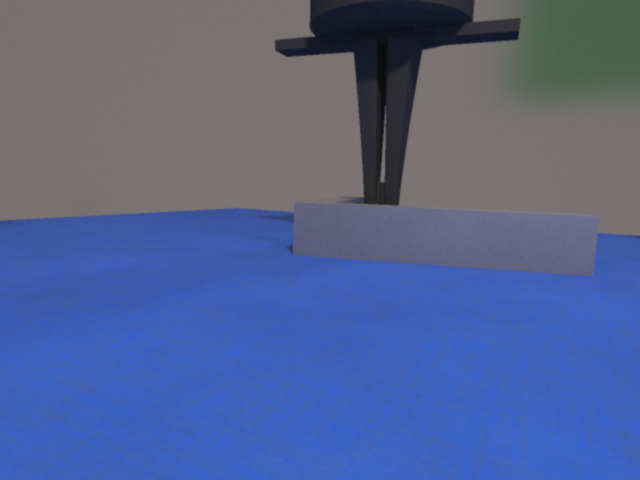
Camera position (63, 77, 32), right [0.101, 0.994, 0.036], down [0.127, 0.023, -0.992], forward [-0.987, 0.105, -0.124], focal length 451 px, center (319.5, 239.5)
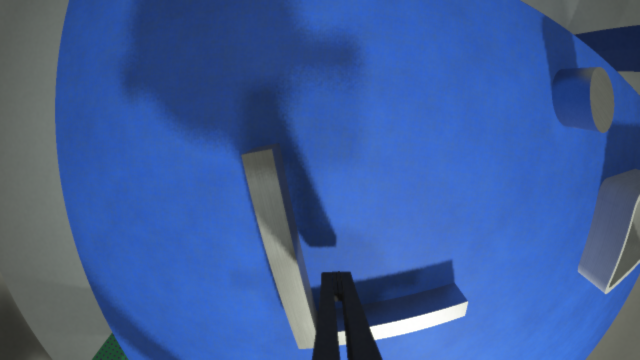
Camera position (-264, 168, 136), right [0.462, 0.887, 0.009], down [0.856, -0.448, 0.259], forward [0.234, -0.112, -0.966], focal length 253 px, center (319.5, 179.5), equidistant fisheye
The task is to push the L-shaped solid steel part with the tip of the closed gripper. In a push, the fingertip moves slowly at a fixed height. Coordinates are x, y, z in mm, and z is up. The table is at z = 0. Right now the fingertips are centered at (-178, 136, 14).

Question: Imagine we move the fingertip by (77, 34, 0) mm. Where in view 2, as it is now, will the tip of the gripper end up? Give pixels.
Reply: (422, 324)

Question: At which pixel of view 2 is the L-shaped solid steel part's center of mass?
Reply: (339, 291)

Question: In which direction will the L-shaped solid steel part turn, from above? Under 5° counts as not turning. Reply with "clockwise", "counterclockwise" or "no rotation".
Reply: clockwise

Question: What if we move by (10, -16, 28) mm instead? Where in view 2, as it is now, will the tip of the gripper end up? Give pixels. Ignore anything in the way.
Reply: (320, 328)

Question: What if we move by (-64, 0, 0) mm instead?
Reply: (280, 183)

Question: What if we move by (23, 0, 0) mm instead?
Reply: (352, 300)
